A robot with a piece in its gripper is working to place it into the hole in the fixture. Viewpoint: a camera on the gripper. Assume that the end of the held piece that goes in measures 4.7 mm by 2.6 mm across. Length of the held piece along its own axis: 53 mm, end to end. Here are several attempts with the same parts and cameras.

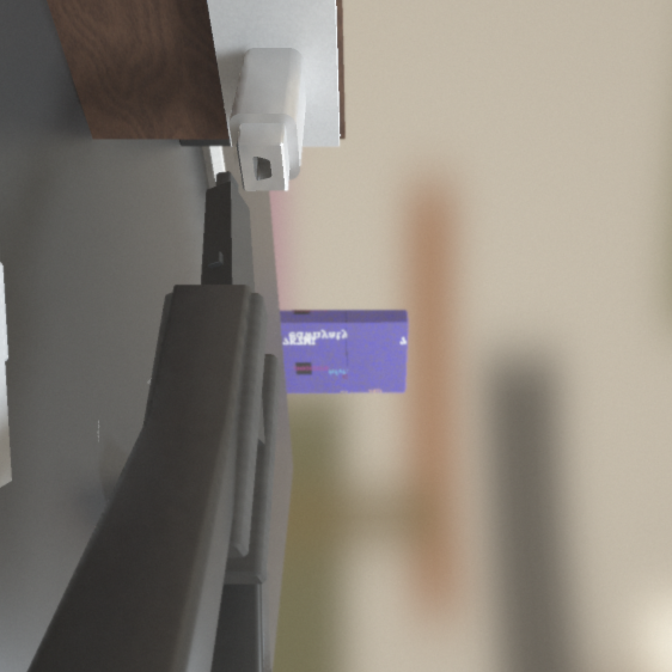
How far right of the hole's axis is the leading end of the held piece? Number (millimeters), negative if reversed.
-5.7
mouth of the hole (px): [262, 168]
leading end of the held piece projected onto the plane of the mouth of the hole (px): [229, 170]

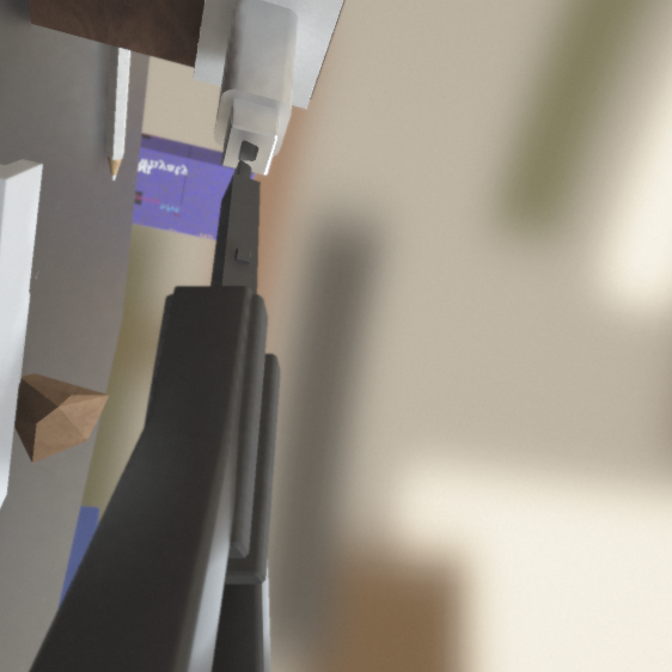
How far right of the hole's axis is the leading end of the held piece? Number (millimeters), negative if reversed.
-0.7
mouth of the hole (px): [248, 152]
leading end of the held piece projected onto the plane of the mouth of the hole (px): [243, 158]
